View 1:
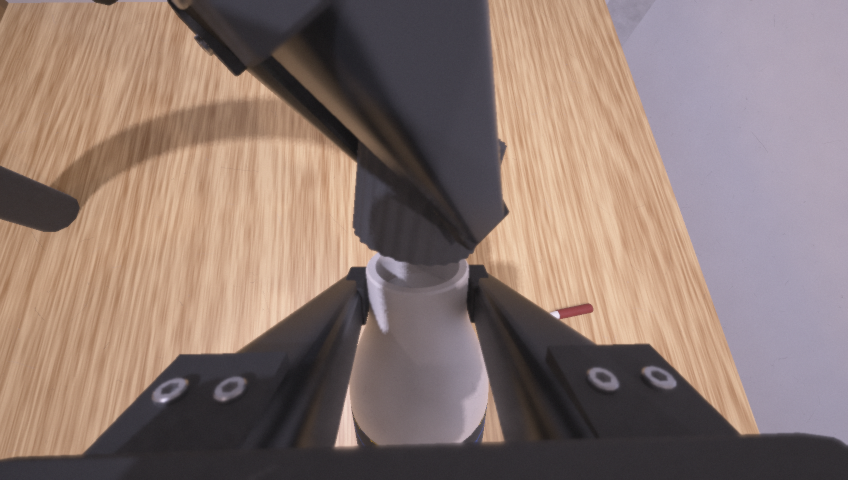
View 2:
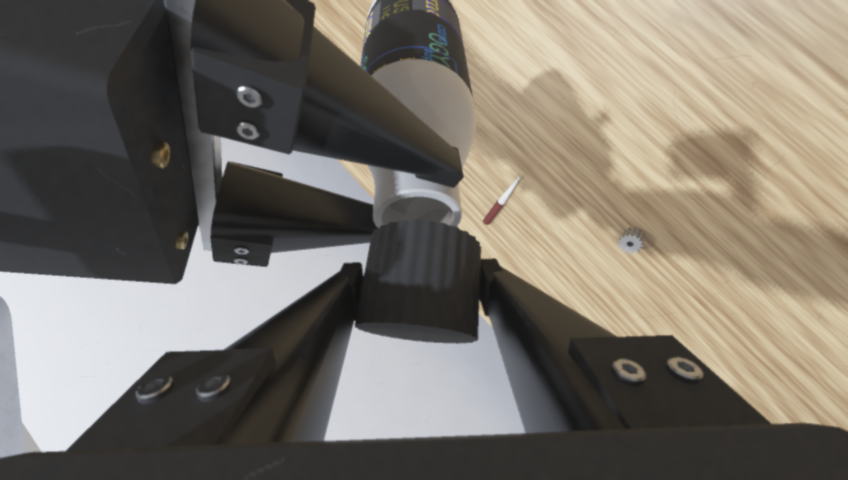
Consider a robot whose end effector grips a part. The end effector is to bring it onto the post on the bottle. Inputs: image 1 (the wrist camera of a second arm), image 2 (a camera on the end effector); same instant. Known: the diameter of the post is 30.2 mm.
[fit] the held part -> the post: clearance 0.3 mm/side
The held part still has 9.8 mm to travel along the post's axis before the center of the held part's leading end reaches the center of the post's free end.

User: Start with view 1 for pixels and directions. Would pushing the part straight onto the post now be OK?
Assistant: No. Tilt the part's tail end 10° to the left and 3° further from the camera, pivoting on its leading end. Move the part 2.5 mm nearer to the camera. Then slide it straight on.
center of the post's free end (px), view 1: (417, 263)
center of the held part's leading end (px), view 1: (415, 230)
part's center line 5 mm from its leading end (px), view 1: (418, 214)
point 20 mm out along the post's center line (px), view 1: (416, 199)
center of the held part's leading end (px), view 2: (425, 245)
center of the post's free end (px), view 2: (417, 219)
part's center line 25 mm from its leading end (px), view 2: (417, 323)
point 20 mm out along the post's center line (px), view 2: (419, 273)
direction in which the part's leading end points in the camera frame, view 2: [0.10, -0.91, 0.39]
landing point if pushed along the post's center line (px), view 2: (424, 221)
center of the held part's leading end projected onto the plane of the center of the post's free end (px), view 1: (416, 259)
